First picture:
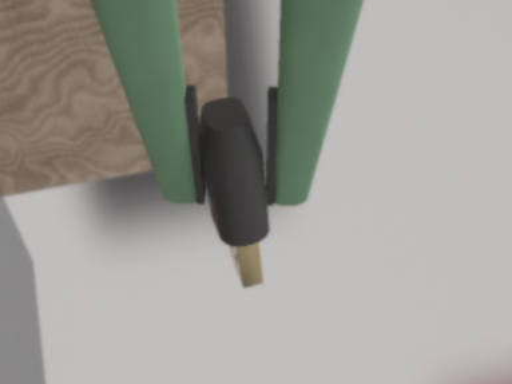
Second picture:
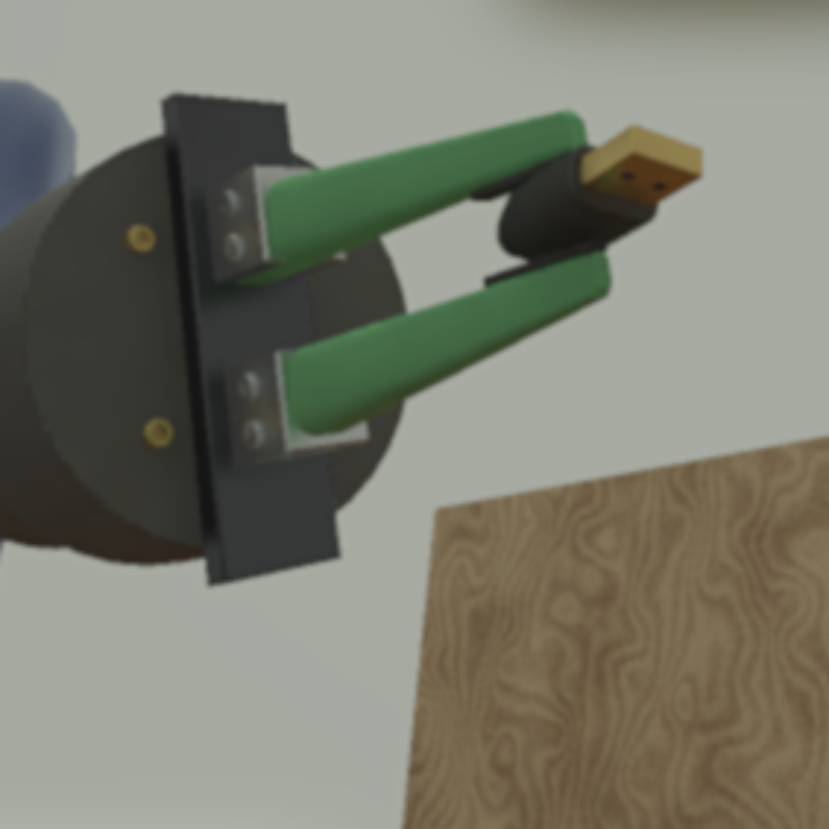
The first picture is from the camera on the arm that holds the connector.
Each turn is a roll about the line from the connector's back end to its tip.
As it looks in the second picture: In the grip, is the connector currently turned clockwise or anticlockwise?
clockwise
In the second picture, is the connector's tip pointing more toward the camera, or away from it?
toward
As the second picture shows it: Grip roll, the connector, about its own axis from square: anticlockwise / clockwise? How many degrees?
17° clockwise
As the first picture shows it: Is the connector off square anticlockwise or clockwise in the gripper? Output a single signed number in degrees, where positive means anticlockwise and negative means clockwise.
17
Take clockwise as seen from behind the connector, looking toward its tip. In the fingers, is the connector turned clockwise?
no
